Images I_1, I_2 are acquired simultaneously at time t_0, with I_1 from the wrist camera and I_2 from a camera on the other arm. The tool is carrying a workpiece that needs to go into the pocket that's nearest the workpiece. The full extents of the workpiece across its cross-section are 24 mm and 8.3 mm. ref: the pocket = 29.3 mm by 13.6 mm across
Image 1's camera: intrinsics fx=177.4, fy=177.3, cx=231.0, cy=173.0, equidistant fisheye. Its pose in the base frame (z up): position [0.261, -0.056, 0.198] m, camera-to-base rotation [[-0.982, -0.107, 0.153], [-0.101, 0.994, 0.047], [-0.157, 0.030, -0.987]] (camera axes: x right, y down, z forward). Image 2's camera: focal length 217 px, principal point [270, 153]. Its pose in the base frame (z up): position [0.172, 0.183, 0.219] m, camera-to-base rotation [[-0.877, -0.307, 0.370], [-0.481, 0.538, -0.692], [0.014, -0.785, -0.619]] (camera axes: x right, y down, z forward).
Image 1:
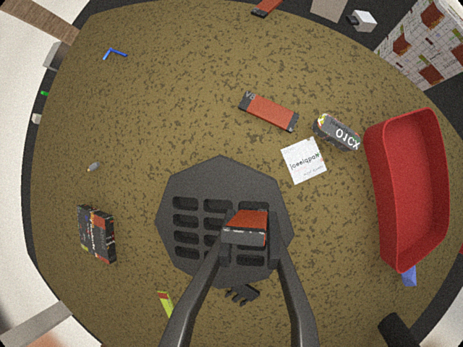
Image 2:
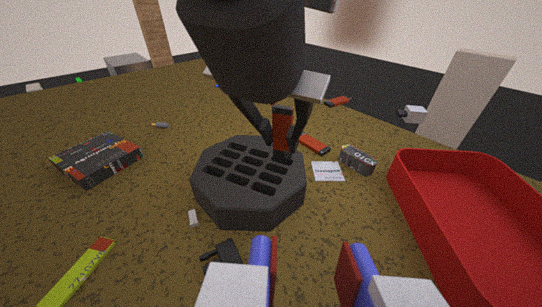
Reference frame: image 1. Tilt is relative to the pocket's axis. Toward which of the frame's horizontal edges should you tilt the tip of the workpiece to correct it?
Toward the top edge
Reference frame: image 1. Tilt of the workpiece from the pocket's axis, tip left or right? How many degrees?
Right, 4°
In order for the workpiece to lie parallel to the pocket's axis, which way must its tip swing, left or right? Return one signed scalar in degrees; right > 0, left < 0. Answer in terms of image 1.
-4
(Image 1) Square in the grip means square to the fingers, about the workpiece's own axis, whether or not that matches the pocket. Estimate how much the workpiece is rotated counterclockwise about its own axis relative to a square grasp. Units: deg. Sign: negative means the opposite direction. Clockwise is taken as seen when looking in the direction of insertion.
0
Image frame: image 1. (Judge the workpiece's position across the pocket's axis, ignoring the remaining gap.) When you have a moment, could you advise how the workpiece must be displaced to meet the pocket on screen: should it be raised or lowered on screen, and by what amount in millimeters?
Raised, 1.9 mm
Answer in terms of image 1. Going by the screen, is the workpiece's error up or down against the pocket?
The error is down on the screen.
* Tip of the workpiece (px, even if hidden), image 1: [254, 212]
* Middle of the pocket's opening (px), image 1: [253, 208]
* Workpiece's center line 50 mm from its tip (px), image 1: [246, 228]
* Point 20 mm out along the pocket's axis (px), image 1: [252, 213]
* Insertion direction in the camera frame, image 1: [0.16, -0.03, 0.99]
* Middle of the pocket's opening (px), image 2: [281, 160]
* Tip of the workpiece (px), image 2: [282, 156]
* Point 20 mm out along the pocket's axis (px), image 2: [282, 147]
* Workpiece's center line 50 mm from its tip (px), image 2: [282, 121]
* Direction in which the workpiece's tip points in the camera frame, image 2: [0.03, 0.82, 0.57]
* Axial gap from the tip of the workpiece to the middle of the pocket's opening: 7.7 mm
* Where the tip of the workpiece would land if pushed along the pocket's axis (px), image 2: [282, 161]
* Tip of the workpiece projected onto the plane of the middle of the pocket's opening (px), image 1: [254, 210]
